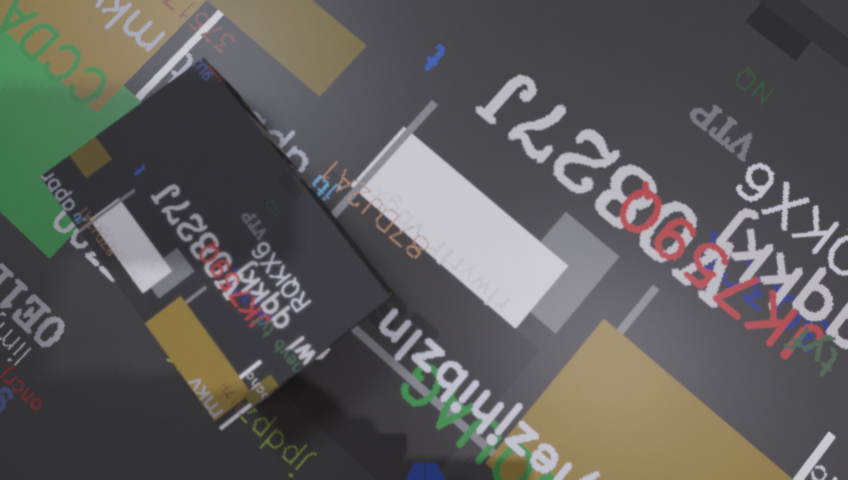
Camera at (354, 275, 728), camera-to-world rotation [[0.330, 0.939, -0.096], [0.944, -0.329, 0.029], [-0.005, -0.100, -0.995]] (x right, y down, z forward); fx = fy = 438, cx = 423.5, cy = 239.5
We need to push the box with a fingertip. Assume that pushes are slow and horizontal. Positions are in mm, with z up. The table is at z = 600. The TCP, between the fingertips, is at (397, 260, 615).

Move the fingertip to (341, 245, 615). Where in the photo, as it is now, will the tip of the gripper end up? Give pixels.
(302, 275)

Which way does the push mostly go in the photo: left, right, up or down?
up

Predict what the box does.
It slides, and turns counterclockwise by about 5° (seen from above).

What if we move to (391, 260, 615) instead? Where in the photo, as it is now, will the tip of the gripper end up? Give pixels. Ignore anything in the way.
(417, 445)
